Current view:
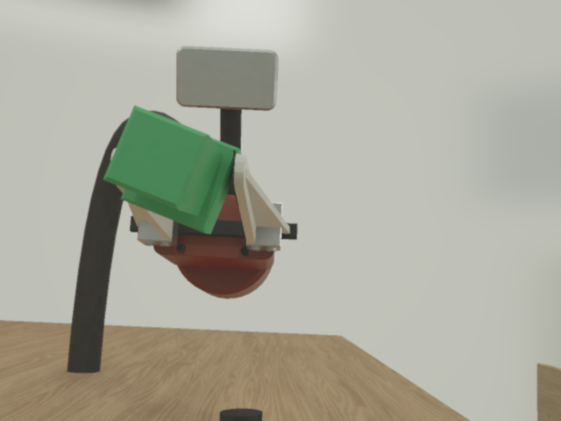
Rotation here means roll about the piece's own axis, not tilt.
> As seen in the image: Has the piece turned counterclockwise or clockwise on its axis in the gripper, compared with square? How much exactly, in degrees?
Clockwise, 19 deg
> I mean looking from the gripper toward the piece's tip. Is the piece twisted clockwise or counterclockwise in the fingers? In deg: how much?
Counterclockwise, 19 deg
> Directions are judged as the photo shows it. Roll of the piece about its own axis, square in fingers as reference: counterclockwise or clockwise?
Clockwise
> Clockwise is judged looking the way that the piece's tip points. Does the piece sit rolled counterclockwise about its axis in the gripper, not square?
Yes
